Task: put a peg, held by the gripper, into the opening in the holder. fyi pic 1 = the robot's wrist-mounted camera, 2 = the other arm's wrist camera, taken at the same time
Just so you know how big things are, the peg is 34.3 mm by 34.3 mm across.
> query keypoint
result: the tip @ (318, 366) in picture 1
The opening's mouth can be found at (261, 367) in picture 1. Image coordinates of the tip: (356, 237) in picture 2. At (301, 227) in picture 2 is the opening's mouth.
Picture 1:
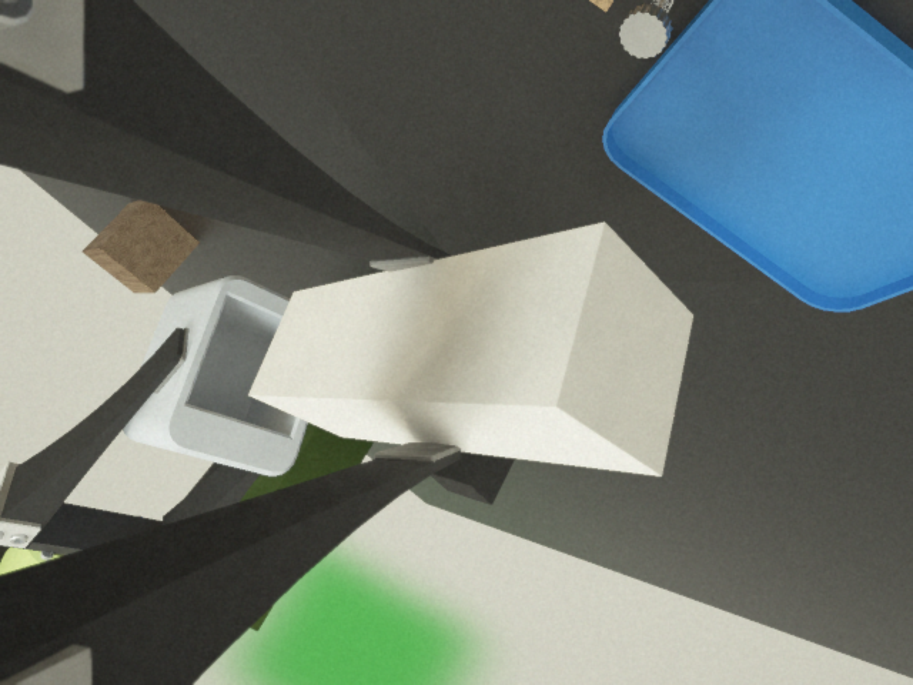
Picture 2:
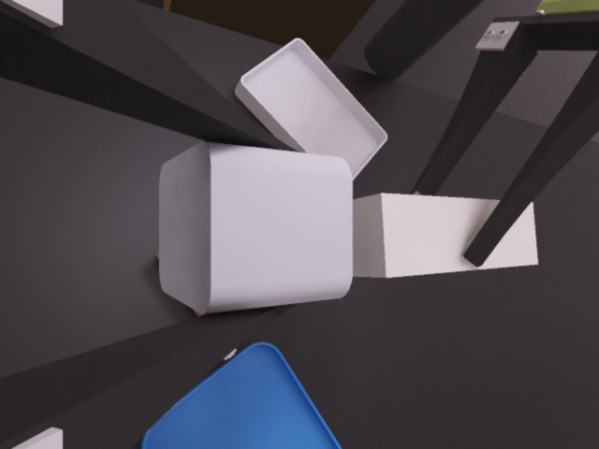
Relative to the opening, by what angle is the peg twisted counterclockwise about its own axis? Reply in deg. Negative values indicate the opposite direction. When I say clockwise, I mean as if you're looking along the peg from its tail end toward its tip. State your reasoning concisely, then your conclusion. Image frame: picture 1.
Across its tip, its midline runs from (297, 417) to (338, 318)
Matched to the opening, that would run from (301, 418) to (334, 316)
So it's rolled about 5° clockwise
Answer: -5

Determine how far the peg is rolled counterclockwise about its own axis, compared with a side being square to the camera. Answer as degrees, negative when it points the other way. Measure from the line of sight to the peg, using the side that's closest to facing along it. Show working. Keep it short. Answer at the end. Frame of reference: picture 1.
Across its tip, its midline runs from (297, 417) to (338, 318)
Square to the camera, that would run from (320, 420) to (316, 311)
So it's rolled about 27° clockwise
Answer: -27

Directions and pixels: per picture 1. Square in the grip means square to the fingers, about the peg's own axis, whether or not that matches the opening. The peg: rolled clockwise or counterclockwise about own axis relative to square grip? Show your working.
Across its tip, its midline runs from (297, 417) to (338, 318)
Square in the fingers, that would run from (319, 420) to (316, 311)
So it's rolled about 26° clockwise
Answer: Clockwise

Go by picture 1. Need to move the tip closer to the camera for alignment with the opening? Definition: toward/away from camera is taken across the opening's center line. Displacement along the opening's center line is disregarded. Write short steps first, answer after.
Picture 1: tip at (318, 366), opening at (261, 367)
Picture 2: tip at (356, 237), opening at (301, 227)
Let g be the gap along the axis, d the offset away from picture 1's camera, and s the offset downward in picture 1
s ≈ 0.2 mm
In picture 1 it looks 17.1 mm out along the axis: 0.42 g + 0.91 d = 17.1
In picture 2 it looks 24.6 mm out along the axis: 0.85 g - 0.19 d + 0.49 s = 24.6
Solving: g = 29.9 mm, d = 5.0 mm
Answer: Yes
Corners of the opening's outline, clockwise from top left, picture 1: (229, 295), (323, 337), (291, 436), (188, 403)
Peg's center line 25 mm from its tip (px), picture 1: (362, 364)
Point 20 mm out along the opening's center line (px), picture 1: (288, 366)
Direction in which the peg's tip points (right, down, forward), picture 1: [-0.68, 0.04, 0.73]
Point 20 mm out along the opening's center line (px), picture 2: (341, 227)
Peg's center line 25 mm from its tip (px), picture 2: (397, 236)
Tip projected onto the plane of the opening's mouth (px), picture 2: (298, 238)
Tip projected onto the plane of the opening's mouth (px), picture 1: (274, 367)
